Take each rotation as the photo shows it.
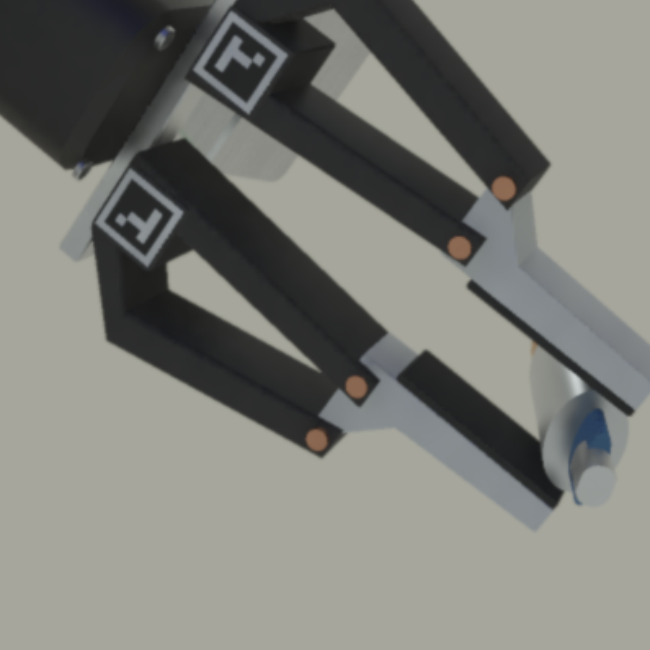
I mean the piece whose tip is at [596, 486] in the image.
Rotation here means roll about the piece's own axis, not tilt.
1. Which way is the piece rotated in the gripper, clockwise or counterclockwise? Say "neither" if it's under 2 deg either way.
counterclockwise
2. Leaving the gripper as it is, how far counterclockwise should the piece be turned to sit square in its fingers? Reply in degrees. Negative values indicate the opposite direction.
-18
